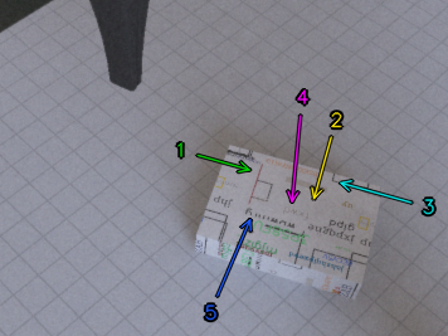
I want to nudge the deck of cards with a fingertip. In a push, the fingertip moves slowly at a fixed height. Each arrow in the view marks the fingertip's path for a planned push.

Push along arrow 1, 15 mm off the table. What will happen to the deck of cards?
It slides, and turns clockwise by about 10° (seen from above).
